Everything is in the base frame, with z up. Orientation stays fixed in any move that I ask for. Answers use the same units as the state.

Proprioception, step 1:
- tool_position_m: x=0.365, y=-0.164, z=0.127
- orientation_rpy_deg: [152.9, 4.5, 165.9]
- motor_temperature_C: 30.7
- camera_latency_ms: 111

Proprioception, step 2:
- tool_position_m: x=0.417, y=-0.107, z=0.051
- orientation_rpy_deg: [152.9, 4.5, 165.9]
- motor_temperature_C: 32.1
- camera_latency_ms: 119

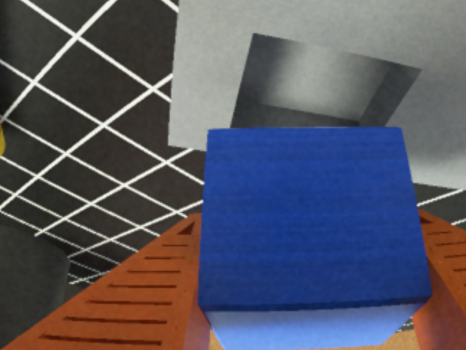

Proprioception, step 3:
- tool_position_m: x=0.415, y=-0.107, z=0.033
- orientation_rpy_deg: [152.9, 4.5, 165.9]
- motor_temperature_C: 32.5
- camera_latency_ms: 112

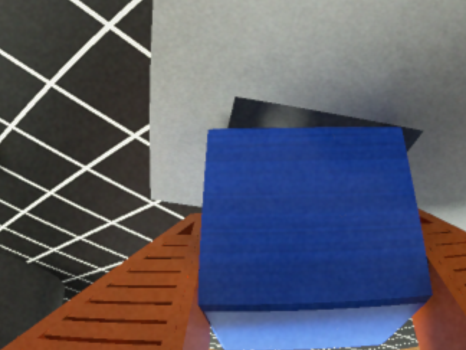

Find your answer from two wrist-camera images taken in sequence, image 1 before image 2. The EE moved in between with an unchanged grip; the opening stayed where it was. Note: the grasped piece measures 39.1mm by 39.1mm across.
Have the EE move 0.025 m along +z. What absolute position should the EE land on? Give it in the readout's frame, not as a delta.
x=0.415, y=-0.107, z=0.058
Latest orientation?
[152.9, 4.5, 165.9]
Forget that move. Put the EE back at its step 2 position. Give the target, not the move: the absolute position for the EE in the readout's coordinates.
x=0.417, y=-0.107, z=0.051
